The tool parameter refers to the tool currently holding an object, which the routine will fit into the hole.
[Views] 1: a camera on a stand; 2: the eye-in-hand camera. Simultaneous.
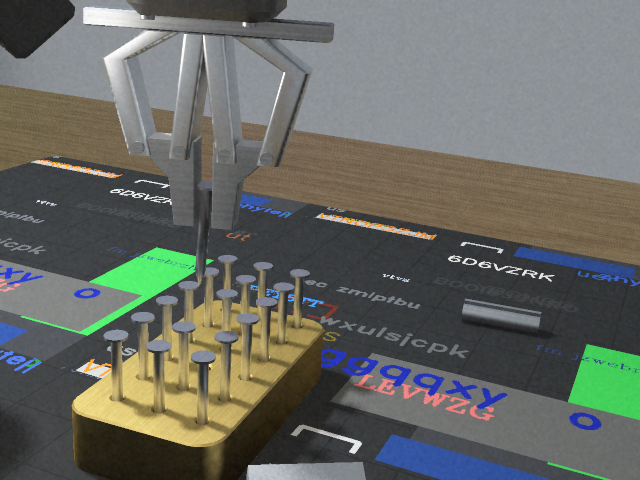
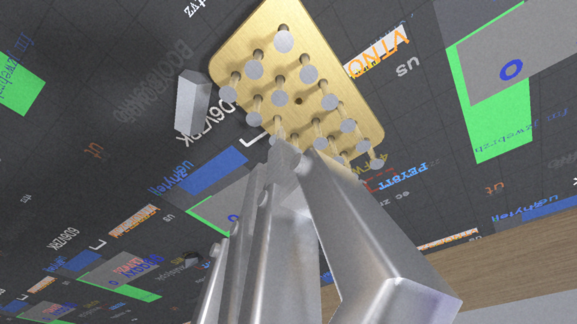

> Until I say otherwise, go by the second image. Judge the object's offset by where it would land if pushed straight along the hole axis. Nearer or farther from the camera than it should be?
nearer

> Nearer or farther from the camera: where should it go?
farther
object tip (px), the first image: [199, 284]
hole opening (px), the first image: [205, 367]
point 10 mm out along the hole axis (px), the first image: [206, 345]
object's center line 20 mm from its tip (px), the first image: [203, 236]
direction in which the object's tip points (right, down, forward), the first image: [-0.13, 0.93, 0.36]
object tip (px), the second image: [281, 126]
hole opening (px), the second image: [299, 101]
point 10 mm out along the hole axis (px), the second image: [299, 109]
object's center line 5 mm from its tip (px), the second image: [281, 132]
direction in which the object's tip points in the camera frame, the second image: [0.03, -0.68, 0.73]
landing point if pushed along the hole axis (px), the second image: [281, 90]
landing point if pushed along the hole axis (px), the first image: [198, 382]
